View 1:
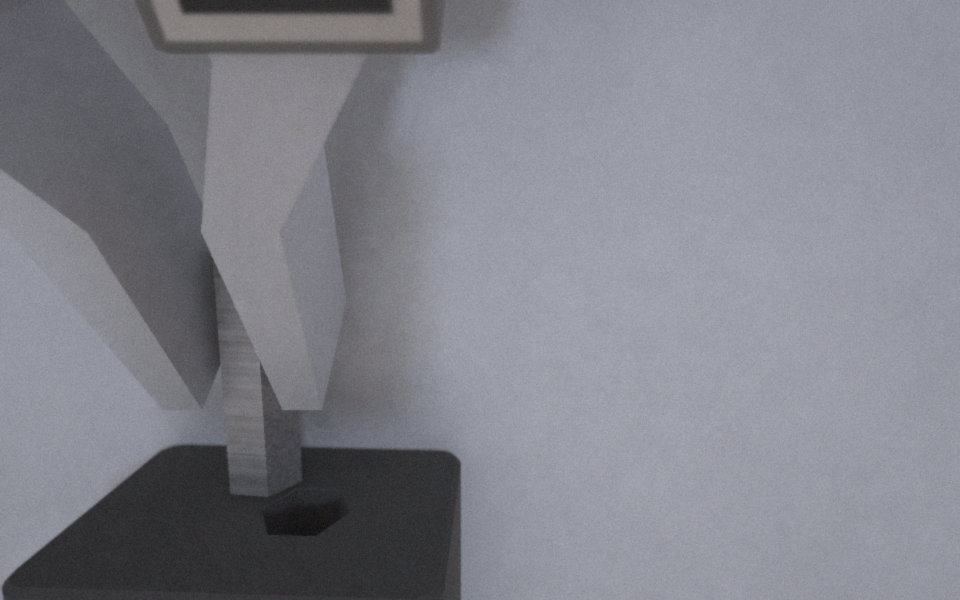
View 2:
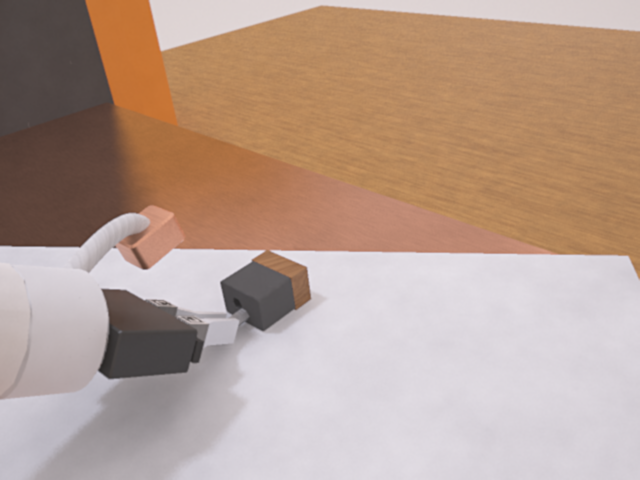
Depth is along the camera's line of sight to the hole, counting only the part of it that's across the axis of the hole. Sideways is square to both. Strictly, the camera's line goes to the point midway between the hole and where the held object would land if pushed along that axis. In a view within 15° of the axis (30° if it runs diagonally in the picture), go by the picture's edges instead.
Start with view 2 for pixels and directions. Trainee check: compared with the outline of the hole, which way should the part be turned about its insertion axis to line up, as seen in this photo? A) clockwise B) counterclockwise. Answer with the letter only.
B
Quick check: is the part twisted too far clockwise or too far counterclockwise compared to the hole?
clockwise
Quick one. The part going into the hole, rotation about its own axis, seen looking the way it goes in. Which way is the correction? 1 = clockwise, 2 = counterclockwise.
2
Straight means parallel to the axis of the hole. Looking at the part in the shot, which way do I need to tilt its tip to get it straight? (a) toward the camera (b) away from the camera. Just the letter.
b
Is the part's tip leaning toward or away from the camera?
It's leaning toward the camera.
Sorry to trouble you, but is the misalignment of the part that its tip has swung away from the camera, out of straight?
No
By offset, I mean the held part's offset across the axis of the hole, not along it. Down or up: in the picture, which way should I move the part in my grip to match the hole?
up
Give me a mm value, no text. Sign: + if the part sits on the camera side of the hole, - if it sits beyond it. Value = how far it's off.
1.4
